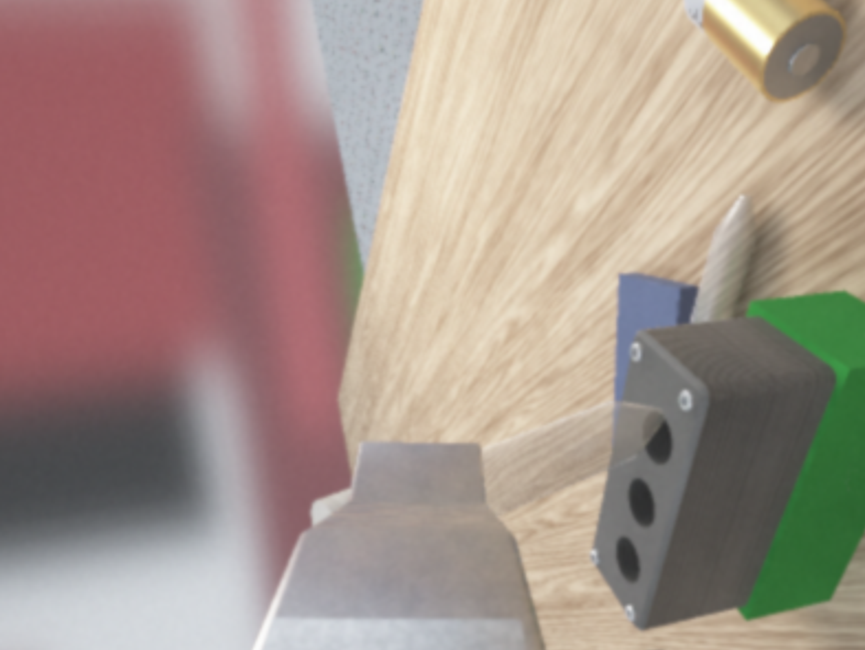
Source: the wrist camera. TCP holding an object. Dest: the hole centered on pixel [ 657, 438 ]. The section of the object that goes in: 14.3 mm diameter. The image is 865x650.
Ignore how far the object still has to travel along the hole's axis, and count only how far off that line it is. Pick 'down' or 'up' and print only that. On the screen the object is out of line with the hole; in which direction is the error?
up
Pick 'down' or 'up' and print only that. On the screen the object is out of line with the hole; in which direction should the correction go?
down
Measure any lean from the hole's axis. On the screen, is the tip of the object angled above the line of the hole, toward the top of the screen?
Yes
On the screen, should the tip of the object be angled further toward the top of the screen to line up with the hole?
No
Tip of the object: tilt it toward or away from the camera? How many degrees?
Toward, 13.5°
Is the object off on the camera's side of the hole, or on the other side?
the camera's side
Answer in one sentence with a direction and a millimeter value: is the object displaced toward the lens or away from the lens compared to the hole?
It is displaced 26.4 mm toward the lens.
